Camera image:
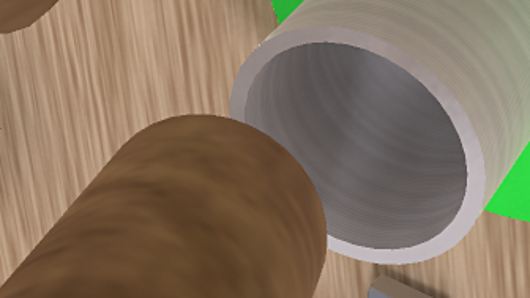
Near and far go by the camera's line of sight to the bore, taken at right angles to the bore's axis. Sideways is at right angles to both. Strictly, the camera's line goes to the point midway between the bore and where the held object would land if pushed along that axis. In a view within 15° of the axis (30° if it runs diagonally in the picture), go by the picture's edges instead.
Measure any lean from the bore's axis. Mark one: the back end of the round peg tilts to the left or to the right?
right

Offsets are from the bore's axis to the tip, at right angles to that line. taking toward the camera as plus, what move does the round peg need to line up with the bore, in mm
+11.1 mm

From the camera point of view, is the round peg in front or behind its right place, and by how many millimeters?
Behind, 11.1 mm

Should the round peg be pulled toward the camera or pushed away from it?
pulled

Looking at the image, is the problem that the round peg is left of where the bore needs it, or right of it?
It's left of it.

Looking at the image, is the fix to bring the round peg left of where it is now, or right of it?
The fix is to bring it right.

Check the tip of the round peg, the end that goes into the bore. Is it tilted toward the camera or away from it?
Away from it
